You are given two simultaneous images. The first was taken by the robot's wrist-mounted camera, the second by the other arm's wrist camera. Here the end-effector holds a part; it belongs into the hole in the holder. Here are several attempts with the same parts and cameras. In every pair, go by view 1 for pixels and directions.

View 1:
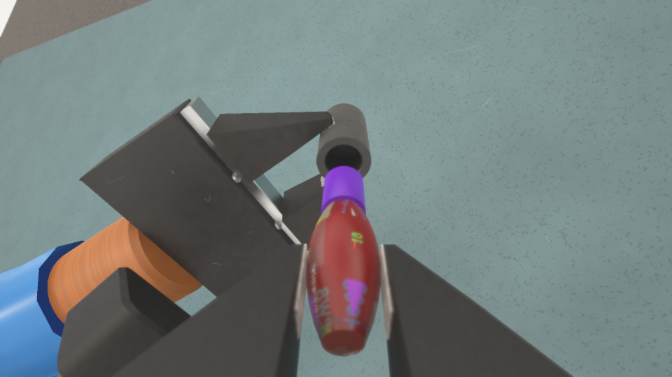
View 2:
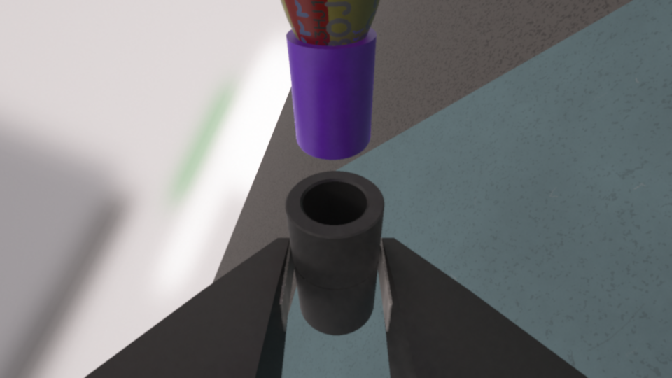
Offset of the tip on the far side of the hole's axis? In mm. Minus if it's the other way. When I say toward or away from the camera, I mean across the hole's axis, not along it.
0

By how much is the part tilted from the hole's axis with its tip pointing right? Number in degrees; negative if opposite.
0
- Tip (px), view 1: (343, 182)
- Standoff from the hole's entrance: 18 mm

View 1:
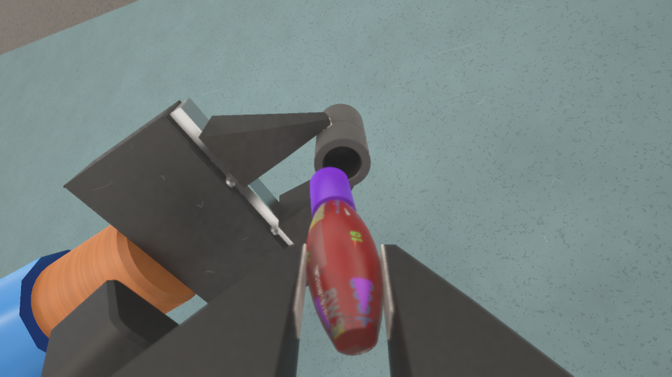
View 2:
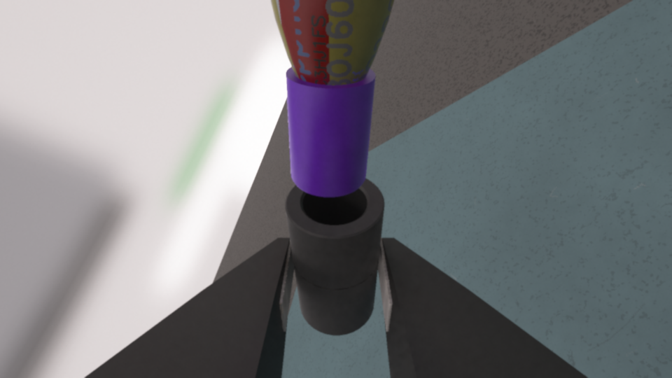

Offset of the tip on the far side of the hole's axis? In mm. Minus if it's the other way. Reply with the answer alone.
2

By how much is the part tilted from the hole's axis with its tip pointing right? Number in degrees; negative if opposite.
-5
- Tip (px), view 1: (329, 183)
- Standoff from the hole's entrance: 12 mm
